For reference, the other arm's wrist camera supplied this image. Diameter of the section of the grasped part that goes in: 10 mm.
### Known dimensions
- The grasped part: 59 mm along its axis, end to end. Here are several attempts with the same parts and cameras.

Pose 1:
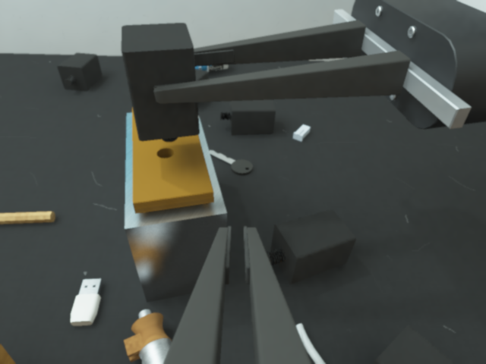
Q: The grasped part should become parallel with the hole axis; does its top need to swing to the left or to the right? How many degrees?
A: 0°

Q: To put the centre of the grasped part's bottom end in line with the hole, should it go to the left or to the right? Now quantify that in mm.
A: 3.7 mm left

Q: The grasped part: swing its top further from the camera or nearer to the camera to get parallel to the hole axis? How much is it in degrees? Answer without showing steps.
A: 3° further

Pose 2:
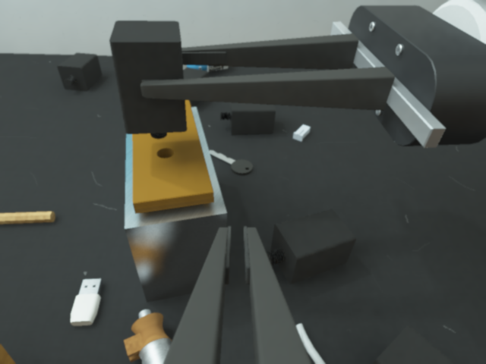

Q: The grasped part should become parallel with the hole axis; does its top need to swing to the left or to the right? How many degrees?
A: 2° left

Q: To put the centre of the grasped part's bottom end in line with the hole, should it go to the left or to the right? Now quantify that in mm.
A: 2.2 mm right

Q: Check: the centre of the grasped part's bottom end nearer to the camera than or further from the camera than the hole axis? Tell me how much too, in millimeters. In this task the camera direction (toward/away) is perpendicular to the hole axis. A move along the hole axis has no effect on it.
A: 3.1 mm further

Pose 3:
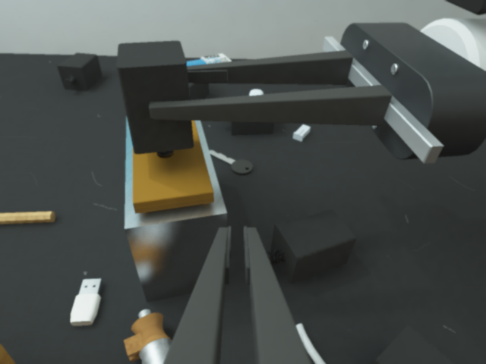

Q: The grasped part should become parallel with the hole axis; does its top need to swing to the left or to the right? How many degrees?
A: 0°

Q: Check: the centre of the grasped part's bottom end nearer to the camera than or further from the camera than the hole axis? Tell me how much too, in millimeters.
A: 1.9 mm nearer

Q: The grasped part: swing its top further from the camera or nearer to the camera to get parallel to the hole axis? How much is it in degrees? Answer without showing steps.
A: 0°

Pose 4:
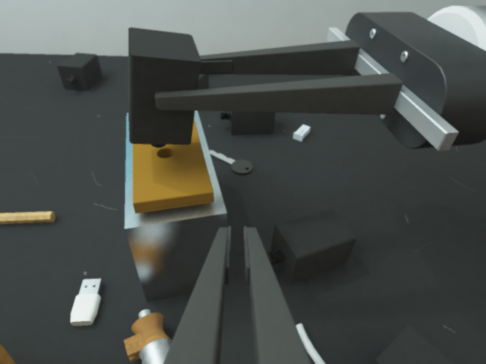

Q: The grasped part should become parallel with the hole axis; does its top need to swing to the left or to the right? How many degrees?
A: 10° left

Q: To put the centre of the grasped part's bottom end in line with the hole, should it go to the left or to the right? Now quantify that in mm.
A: 3.5 mm right

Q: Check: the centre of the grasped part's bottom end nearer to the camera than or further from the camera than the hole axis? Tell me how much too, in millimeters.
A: 1.3 mm nearer

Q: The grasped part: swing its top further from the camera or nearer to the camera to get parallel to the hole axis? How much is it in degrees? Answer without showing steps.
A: 4° further

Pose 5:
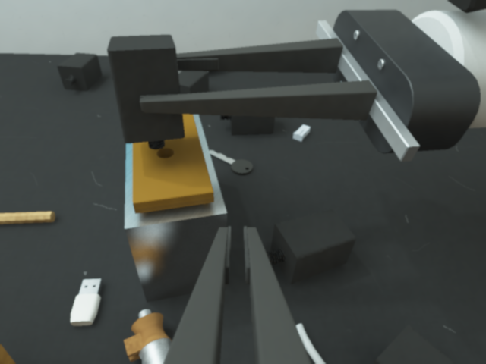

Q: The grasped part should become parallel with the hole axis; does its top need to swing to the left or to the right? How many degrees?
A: 1° left

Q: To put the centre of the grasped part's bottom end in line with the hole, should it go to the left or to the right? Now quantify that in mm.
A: 4.4 mm right

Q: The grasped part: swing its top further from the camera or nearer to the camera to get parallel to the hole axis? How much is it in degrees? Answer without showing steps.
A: 7° nearer

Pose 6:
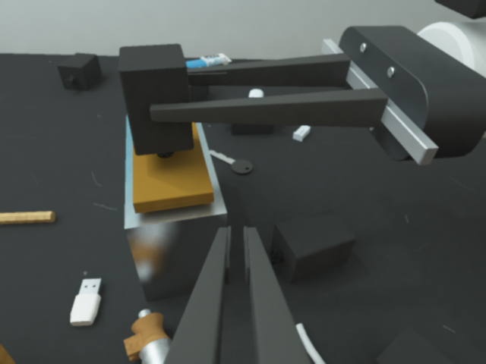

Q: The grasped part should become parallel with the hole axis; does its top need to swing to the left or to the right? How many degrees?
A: 0°

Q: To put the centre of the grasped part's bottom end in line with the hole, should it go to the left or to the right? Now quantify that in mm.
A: 0.2 mm left

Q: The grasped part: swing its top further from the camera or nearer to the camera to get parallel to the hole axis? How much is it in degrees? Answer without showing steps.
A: 0°

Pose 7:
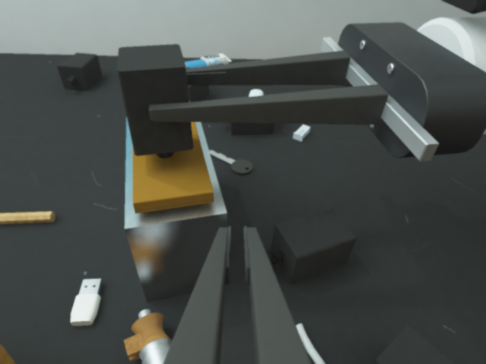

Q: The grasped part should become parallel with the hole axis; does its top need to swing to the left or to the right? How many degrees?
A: 0°

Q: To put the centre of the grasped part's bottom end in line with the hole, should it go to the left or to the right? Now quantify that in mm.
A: 0.2 mm right

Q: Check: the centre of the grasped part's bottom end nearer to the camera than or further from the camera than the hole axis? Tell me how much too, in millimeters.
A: 0.0 mm

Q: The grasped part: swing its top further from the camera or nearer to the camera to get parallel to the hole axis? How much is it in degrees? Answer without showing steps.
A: 0°

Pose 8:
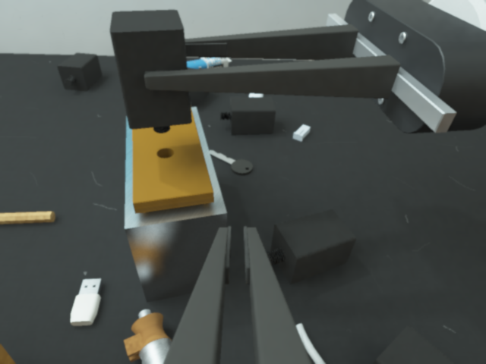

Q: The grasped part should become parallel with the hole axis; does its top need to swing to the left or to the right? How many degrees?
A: 0°

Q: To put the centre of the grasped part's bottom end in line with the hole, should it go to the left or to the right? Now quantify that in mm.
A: 0.0 mm

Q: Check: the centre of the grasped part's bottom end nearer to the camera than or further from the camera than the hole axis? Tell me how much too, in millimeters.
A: 0.0 mm

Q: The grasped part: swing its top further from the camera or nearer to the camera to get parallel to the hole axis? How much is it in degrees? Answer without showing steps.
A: 0°
